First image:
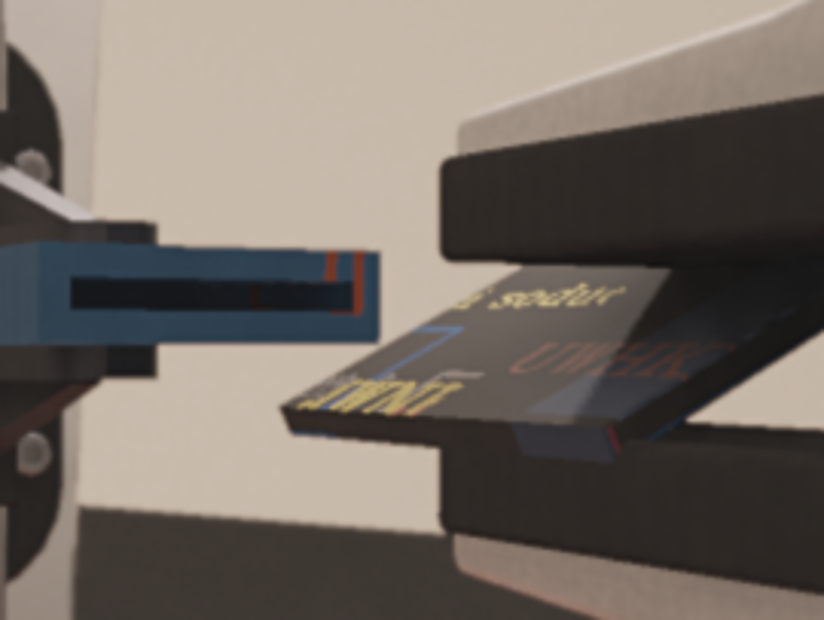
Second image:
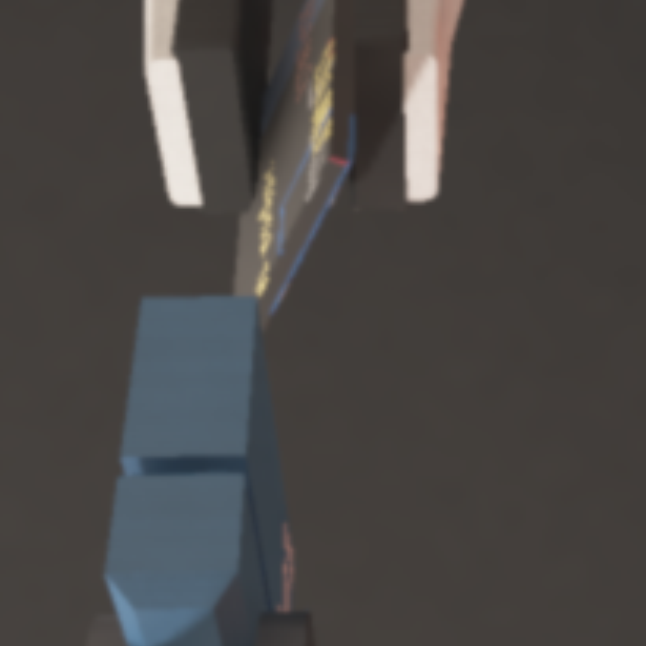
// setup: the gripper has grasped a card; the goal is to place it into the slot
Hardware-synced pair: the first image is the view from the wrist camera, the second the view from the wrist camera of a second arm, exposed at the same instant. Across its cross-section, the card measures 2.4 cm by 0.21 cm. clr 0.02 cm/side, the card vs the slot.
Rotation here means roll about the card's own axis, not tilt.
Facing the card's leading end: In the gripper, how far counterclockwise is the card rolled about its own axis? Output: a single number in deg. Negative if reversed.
-26
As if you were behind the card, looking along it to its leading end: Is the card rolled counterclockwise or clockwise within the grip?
counterclockwise
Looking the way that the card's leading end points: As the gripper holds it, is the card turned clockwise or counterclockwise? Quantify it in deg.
counterclockwise, 26°
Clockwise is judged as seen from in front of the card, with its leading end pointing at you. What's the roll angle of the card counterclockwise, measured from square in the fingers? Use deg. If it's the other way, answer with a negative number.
-26
